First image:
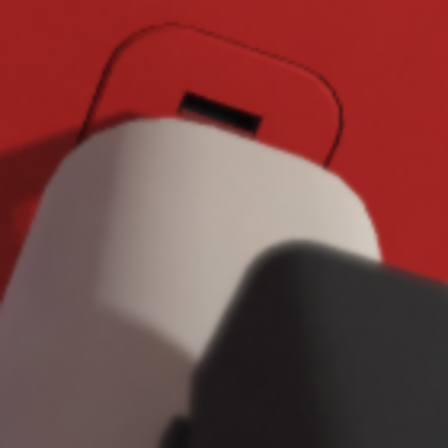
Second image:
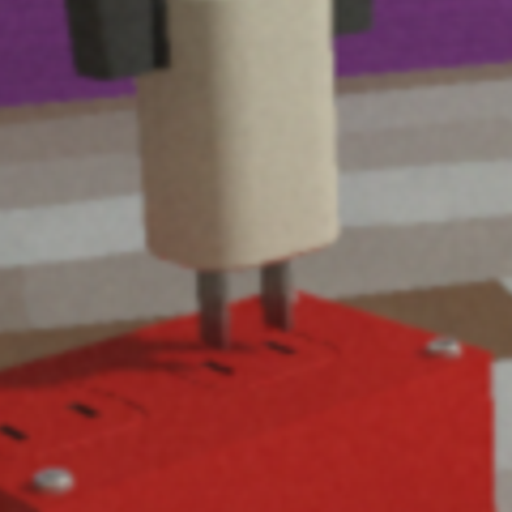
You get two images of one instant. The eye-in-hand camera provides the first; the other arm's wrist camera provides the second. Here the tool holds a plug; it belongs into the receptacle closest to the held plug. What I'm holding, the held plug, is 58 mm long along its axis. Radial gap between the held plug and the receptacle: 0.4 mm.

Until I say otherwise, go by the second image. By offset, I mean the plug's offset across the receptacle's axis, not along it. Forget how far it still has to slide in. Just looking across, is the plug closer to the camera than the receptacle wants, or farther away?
farther away
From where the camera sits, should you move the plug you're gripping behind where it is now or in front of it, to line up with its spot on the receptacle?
In front
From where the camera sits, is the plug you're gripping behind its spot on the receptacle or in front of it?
Behind
